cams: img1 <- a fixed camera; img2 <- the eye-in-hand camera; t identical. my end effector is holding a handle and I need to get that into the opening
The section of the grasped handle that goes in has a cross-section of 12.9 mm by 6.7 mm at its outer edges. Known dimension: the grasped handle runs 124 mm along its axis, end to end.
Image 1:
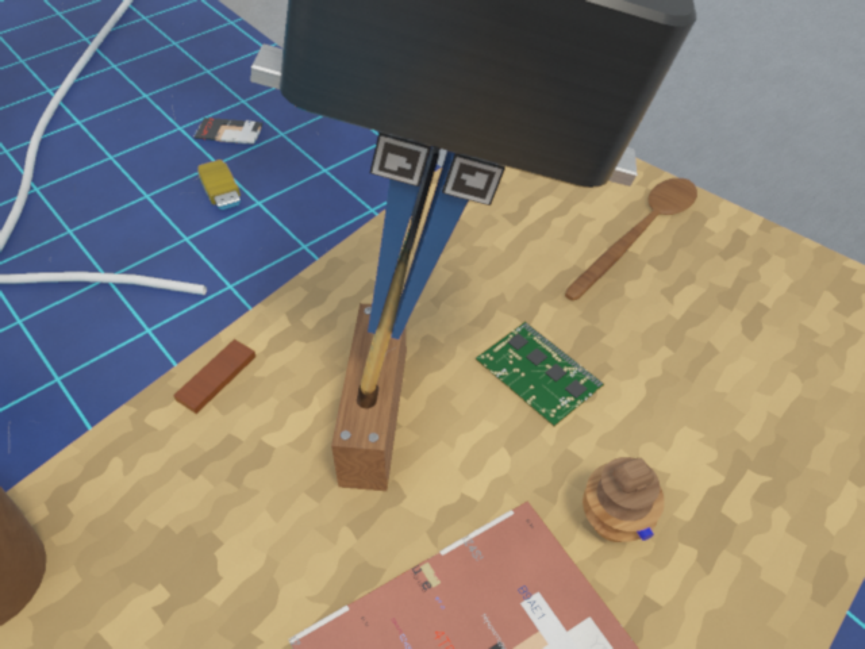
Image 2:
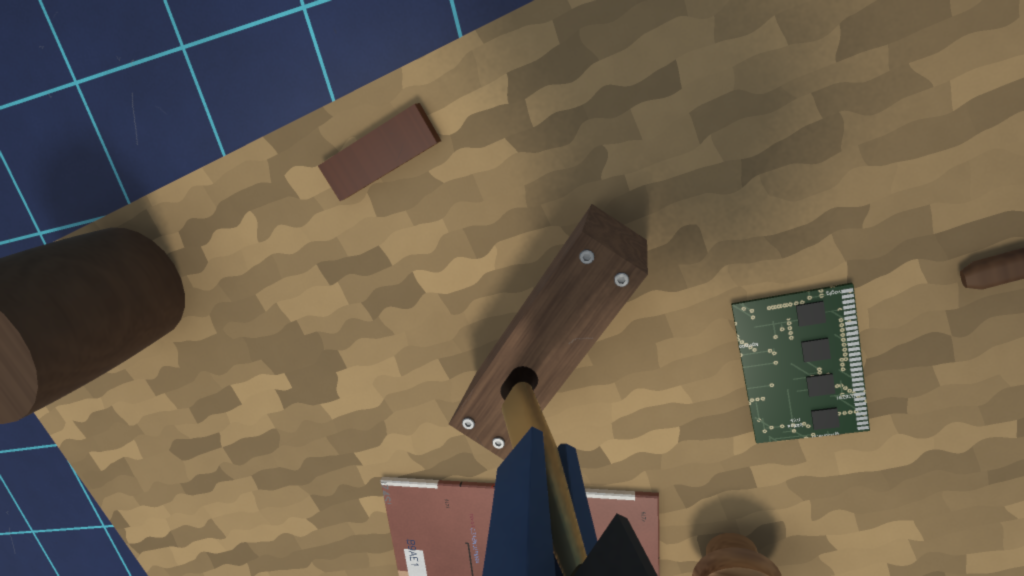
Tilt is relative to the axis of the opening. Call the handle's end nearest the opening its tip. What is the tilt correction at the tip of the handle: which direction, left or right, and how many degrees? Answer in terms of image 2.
Right, 16°
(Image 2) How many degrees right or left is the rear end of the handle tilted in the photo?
16° right.
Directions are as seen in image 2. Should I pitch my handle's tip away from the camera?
No.
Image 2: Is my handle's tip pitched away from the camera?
Yes.
